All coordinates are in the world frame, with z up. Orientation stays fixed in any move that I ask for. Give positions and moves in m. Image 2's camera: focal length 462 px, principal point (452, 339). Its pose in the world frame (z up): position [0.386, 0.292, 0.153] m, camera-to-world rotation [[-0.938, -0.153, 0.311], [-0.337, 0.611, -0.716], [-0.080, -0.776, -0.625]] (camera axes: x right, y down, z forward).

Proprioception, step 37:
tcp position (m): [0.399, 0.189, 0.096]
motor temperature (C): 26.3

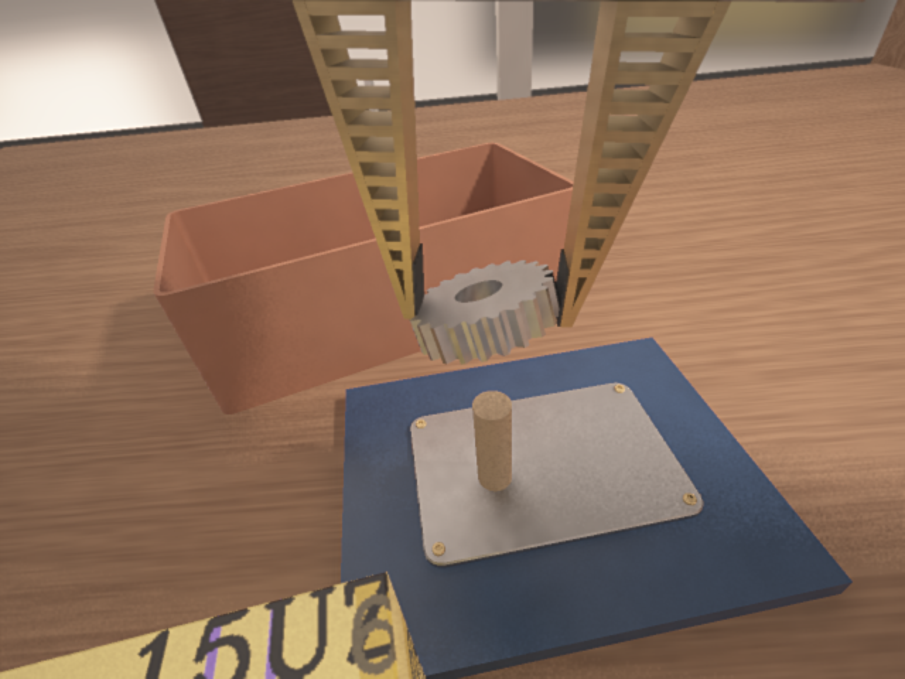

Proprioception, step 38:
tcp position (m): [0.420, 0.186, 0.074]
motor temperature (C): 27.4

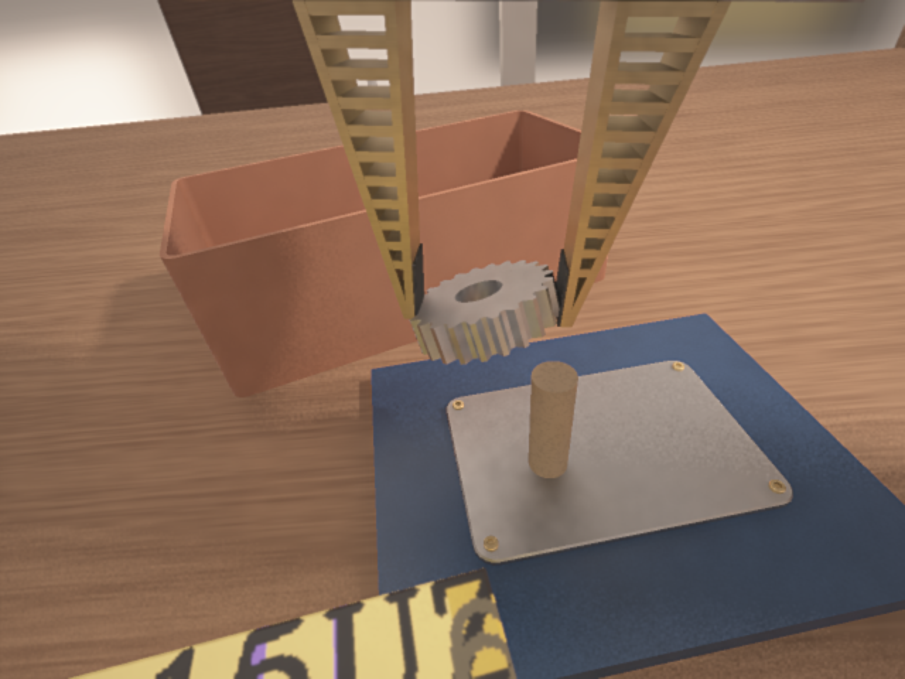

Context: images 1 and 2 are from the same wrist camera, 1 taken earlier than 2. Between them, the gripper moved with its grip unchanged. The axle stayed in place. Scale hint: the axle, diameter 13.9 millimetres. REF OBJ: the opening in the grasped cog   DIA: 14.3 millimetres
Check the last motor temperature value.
27.4 C
